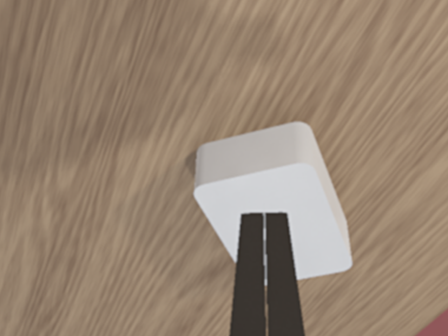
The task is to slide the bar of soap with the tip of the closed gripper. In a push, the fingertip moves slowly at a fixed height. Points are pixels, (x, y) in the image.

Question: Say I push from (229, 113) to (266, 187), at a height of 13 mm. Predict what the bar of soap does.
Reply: It slides along with almost no turn.
